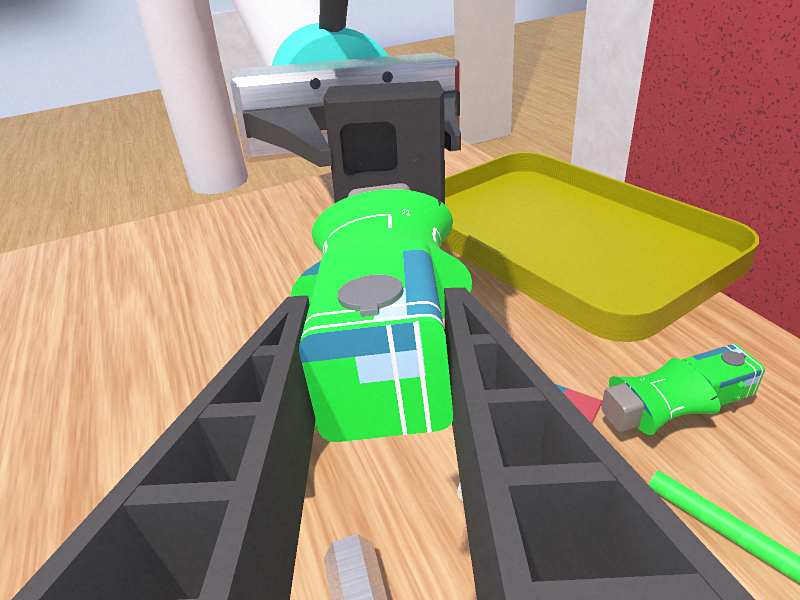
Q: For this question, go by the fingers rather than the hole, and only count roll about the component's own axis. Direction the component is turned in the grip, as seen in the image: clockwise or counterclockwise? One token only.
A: counterclockwise
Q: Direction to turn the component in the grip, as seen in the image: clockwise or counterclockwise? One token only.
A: clockwise
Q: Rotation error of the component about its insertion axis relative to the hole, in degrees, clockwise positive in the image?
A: -4
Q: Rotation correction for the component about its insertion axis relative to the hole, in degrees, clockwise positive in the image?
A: +4
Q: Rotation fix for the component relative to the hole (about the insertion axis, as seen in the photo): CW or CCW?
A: CW
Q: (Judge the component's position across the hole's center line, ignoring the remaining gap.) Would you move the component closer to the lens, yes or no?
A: Yes
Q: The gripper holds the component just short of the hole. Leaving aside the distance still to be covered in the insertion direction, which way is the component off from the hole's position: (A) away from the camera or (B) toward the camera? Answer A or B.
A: A
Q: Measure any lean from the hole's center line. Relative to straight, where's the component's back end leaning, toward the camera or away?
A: It's leaning toward the camera.
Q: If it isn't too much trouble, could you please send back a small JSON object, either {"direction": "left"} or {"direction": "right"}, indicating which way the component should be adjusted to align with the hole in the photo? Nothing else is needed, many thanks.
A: {"direction": "left"}
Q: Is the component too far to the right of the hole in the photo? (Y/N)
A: Y
